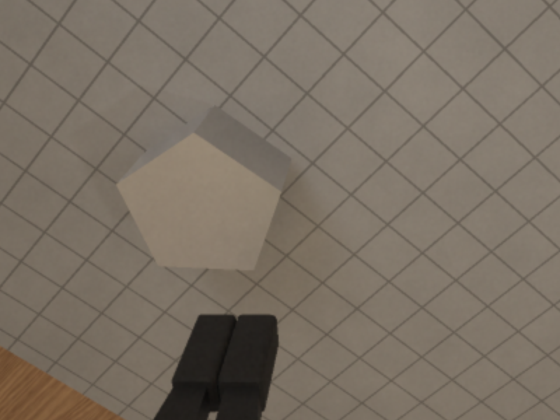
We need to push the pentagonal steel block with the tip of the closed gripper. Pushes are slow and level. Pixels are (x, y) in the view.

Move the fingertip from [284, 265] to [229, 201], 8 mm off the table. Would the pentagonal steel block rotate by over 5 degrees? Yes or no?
No
